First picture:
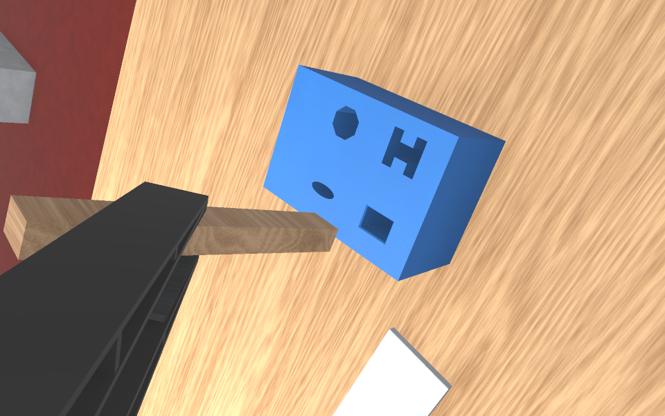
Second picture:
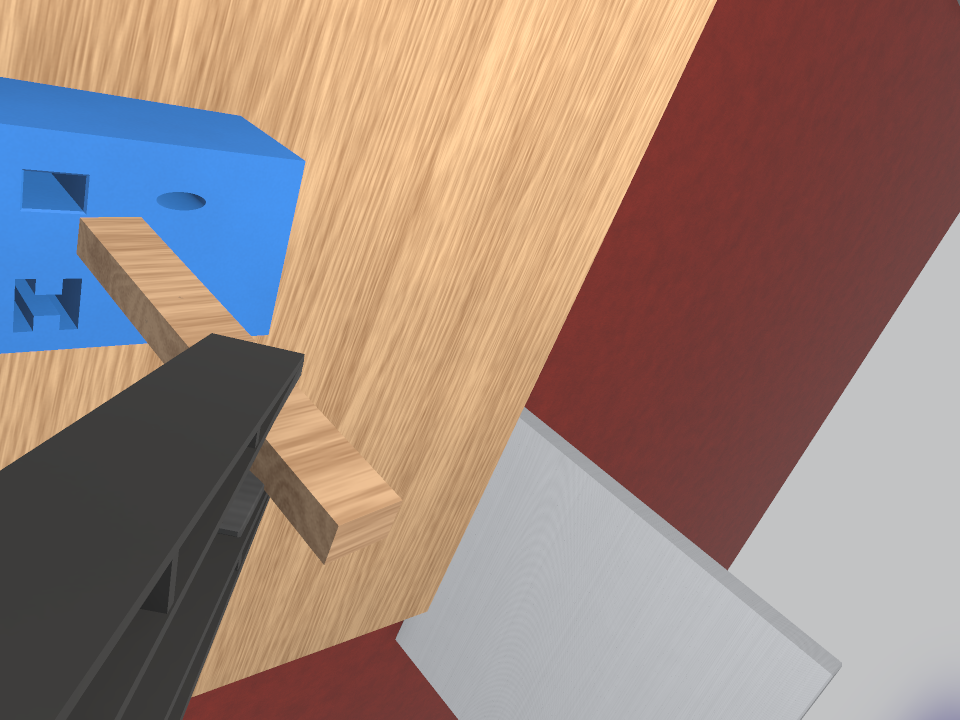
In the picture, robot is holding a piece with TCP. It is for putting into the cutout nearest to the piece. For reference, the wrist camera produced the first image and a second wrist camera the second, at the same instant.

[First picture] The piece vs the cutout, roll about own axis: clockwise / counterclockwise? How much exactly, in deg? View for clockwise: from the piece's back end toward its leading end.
1° counterclockwise
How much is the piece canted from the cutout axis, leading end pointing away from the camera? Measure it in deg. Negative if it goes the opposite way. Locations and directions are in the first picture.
-1
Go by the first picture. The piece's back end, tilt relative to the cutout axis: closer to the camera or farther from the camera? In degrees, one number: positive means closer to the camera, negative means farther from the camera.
-1
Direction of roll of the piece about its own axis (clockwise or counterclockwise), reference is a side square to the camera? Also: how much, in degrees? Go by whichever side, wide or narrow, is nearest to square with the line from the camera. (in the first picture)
27° clockwise
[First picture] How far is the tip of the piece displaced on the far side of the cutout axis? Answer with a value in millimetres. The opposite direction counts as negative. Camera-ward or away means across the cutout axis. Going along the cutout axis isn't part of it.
+3.0
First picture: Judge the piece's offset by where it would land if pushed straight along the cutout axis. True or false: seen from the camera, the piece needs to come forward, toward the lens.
True
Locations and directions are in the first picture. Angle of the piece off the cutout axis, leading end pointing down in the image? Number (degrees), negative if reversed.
+7
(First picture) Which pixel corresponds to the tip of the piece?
[322, 231]
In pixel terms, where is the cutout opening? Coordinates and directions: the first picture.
[375, 224]
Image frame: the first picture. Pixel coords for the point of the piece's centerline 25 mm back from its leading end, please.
[264, 230]
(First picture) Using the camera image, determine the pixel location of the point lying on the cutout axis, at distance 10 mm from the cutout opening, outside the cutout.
[359, 226]
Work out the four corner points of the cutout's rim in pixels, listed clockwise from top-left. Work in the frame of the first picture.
[367, 206], [392, 221], [384, 242], [359, 226]
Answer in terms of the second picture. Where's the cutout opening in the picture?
[55, 192]
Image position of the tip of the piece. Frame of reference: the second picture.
[109, 235]
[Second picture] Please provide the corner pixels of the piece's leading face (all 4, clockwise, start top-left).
[79, 217], [141, 217], [136, 251], [76, 253]
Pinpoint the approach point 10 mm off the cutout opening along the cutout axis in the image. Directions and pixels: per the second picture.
[69, 209]
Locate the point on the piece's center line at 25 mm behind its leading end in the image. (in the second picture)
[164, 299]
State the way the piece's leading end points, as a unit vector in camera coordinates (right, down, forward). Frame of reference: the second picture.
[-0.67, -0.58, 0.47]
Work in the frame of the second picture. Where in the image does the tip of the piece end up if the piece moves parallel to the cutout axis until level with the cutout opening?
[68, 187]
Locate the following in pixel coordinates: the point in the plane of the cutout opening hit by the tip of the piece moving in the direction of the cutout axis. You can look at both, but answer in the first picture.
[369, 224]
